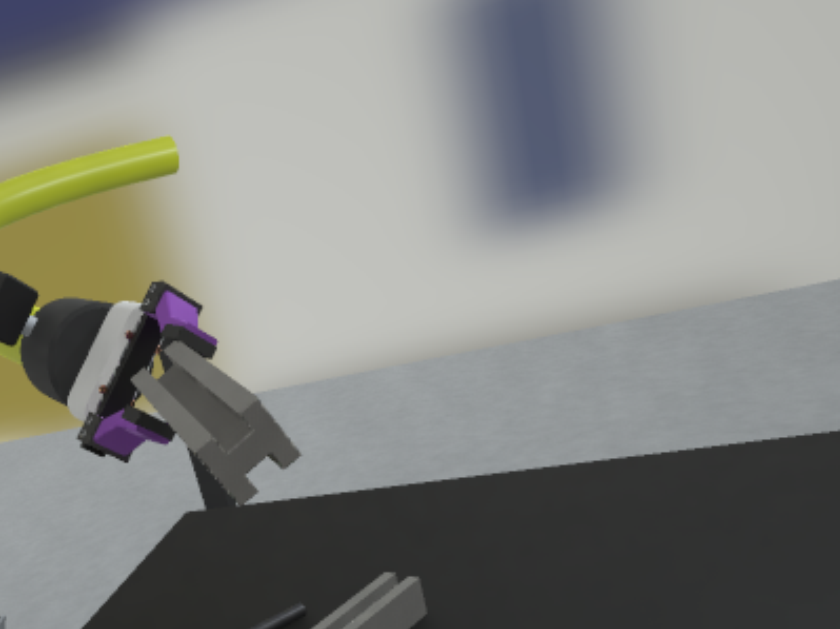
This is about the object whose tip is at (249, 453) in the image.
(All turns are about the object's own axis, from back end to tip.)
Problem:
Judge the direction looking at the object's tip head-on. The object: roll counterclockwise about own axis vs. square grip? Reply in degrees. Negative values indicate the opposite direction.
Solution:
-21

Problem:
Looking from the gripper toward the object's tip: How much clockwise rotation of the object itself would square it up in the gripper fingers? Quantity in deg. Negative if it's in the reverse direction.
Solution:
21

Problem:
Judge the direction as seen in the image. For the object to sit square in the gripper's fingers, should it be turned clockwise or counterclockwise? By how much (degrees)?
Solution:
21° counterclockwise

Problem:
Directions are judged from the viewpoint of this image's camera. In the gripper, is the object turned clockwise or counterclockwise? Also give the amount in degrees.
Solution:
21° clockwise
